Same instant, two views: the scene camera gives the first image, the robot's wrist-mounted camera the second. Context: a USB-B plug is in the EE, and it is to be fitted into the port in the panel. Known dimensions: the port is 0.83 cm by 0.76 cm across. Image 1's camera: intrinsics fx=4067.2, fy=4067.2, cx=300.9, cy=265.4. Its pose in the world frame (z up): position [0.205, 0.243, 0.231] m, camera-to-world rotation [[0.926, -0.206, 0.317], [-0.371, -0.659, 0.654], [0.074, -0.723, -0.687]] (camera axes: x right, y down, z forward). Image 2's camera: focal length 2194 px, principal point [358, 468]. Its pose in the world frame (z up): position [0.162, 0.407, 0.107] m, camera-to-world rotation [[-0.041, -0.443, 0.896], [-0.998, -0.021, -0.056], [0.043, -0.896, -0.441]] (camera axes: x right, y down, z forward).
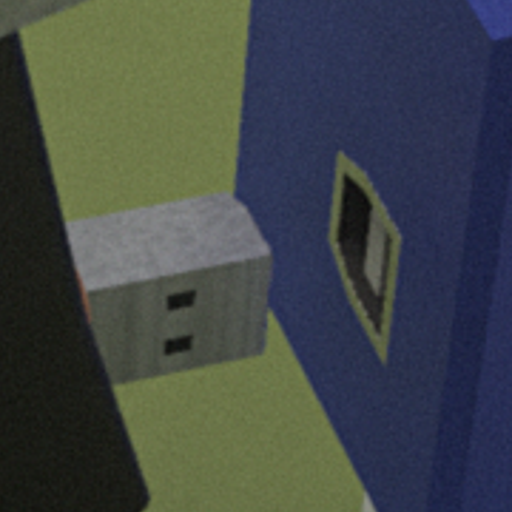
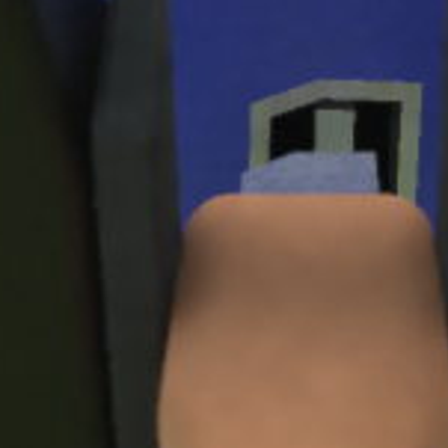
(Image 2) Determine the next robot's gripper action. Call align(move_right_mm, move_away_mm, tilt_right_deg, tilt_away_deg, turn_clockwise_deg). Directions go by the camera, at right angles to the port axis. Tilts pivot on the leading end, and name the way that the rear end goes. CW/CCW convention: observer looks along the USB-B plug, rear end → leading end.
align(1.5, -0.8, 0, 0, 2)
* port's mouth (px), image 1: [363, 248]
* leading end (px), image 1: [249, 264]
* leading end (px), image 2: [308, 219]
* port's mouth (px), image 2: [333, 167]
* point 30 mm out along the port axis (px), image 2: [340, 374]
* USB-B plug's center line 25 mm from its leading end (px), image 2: [309, 403]
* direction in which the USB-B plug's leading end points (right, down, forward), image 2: [-0.02, -0.44, 0.90]
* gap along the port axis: 6.7 mm
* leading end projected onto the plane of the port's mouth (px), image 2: [308, 180]
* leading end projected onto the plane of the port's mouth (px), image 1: [353, 243]
